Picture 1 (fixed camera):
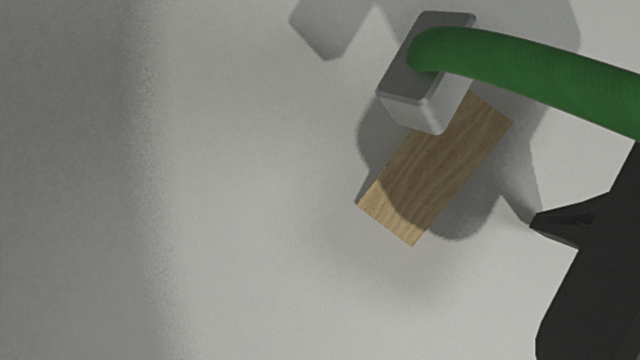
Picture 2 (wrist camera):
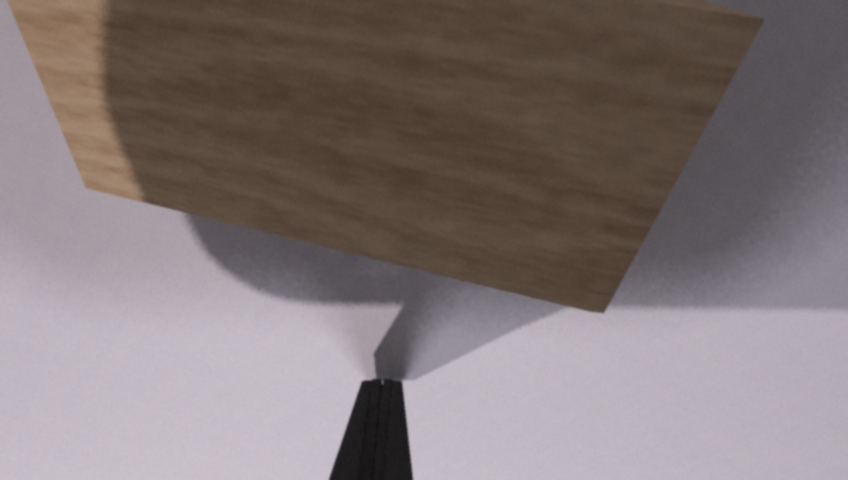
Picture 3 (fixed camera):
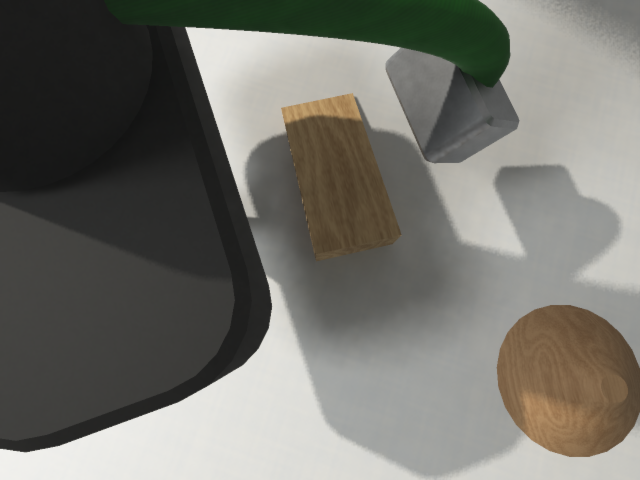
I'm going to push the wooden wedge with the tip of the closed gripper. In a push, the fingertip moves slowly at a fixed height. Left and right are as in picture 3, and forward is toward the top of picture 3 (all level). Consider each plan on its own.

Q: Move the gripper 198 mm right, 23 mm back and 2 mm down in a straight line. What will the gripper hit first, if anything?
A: The wooden wedge

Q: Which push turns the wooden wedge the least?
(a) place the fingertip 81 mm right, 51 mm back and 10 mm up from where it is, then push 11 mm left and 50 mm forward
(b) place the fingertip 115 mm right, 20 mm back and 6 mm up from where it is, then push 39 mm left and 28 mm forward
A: (a)

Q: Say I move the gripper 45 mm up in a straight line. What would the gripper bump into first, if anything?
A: Nothing

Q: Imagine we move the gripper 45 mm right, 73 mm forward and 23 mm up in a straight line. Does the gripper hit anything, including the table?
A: No.

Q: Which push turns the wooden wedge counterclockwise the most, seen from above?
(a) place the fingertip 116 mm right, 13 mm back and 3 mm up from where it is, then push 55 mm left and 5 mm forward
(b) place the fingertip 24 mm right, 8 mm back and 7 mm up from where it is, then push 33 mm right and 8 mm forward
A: (b)

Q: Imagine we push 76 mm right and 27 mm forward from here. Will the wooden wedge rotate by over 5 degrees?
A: Yes

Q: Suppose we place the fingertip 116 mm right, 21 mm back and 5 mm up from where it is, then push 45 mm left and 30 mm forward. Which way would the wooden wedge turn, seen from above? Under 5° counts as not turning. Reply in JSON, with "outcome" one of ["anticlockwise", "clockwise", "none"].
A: {"outcome": "clockwise"}

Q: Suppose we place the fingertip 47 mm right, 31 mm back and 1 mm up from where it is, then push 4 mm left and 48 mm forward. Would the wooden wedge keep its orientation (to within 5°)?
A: Yes.
